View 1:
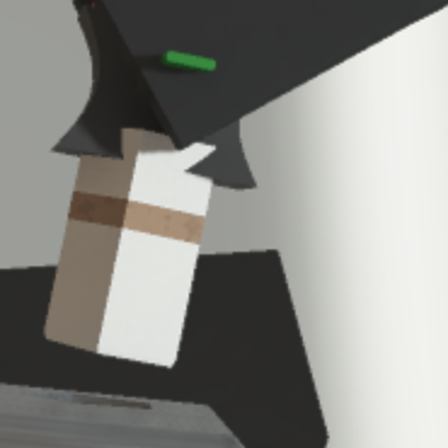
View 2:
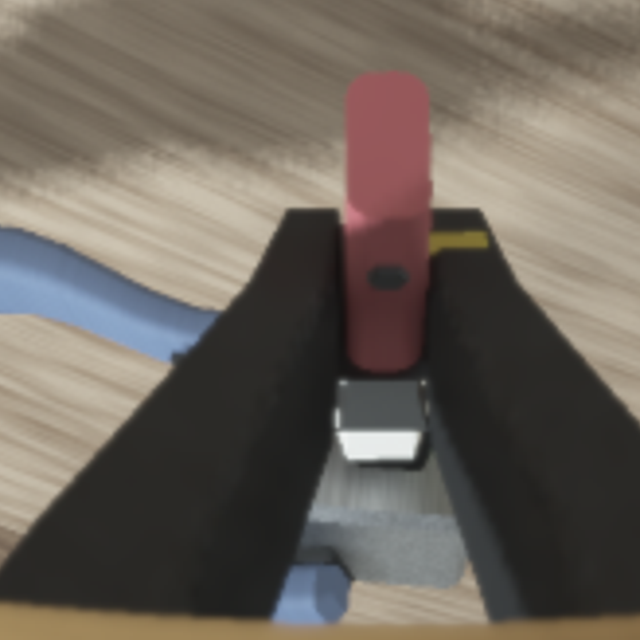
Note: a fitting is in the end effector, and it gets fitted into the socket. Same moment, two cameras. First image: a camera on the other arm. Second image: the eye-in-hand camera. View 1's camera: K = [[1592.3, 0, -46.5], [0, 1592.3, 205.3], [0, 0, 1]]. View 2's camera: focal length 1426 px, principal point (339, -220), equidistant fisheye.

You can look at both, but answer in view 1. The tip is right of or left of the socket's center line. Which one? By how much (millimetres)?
Right, 1.4 mm
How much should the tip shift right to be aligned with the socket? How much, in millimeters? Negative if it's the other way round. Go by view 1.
-1.4
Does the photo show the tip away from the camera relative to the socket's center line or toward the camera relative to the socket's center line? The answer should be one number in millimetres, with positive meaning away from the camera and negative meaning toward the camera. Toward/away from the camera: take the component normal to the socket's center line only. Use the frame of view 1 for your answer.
-1.8
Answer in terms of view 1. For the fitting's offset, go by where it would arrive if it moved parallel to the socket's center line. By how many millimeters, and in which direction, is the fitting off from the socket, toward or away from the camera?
1.8 mm toward the camera
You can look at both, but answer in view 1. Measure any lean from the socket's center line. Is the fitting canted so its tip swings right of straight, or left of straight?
Left
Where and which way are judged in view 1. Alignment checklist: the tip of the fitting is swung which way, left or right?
left
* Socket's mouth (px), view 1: (93, 400)
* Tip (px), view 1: (112, 352)
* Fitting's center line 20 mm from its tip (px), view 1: (153, 151)
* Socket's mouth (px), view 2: (393, 431)
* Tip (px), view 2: (380, 420)
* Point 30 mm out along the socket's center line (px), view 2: (404, 300)
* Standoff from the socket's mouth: 4.9 mm
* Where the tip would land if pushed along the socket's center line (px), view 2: (378, 439)
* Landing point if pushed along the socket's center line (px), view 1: (107, 403)
